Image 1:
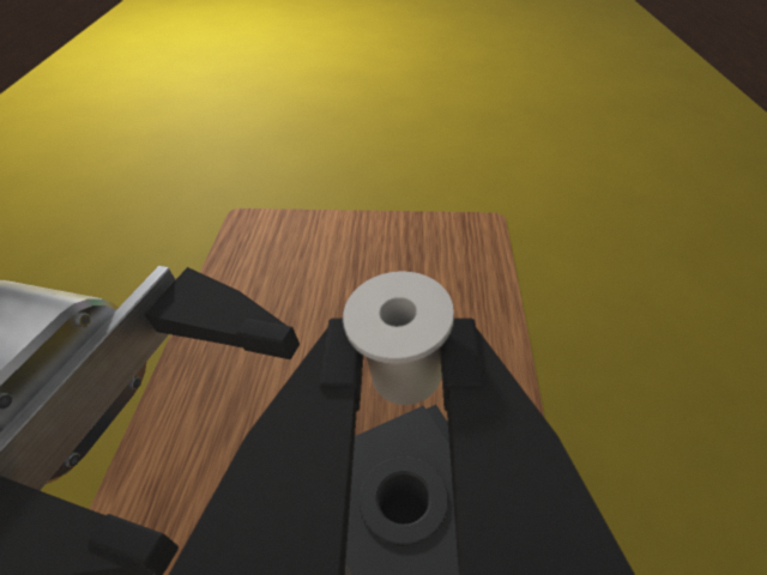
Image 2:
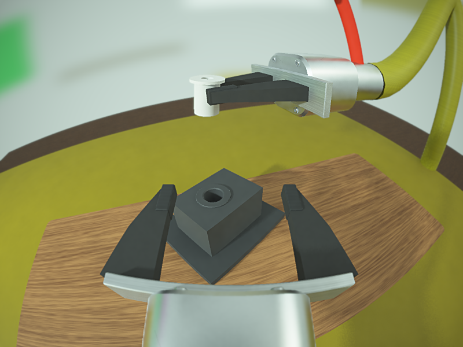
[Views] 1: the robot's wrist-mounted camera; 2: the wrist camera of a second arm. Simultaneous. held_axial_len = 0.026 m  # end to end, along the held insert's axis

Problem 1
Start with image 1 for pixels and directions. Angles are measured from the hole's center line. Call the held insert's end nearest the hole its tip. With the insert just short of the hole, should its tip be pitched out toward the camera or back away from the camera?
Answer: Out toward the camera
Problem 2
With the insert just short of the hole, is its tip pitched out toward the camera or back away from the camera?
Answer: Back away from the camera
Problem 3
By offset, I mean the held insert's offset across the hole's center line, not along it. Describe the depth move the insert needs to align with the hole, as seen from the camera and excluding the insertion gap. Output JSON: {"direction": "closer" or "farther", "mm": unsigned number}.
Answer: {"direction": "farther", "mm": 2.4}
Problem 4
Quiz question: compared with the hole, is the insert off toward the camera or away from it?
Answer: Toward it
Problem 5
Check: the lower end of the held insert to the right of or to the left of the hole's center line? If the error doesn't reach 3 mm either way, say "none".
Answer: none
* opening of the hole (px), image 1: (403, 497)
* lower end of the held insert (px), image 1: (406, 373)
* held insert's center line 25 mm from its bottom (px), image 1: (398, 314)
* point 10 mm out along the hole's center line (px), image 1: (403, 485)
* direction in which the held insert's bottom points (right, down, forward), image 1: [0.08, 0.66, 0.75]
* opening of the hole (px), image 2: (213, 194)
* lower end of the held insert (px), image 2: (206, 112)
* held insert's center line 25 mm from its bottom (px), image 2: (207, 79)
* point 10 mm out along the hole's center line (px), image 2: (212, 186)
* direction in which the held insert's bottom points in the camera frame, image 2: [-0.06, 0.79, 0.61]
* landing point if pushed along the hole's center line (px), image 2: (215, 193)
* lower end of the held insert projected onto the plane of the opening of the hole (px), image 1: (405, 503)
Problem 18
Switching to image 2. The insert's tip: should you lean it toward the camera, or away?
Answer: toward
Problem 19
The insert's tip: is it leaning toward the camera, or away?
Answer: away
